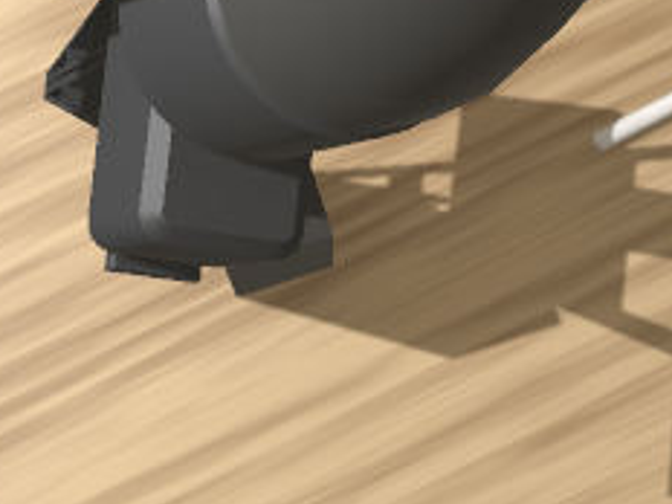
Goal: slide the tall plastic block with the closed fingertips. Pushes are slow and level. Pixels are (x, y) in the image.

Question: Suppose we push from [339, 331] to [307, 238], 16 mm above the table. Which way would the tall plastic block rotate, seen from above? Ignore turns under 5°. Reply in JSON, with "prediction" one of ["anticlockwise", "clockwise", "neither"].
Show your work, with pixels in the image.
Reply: In the image, it goes mostly up.
The center of mass is at [268, 224]. Projected to the push's height, it's at [270, 235].
The push's line passes right of the center of mass.
Pushing up, right of the center of mass, turns it counterclockwise.
Answer: {"prediction": "anticlockwise"}
